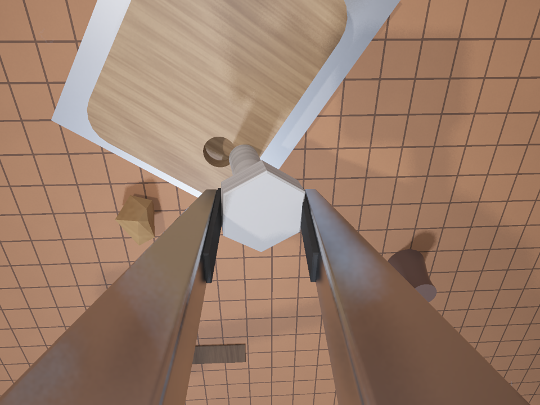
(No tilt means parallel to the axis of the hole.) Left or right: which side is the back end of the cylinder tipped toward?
Right
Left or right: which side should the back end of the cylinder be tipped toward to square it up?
Left
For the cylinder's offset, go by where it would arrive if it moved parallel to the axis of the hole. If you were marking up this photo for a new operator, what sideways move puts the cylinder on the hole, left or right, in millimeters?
Left, 9.3 mm
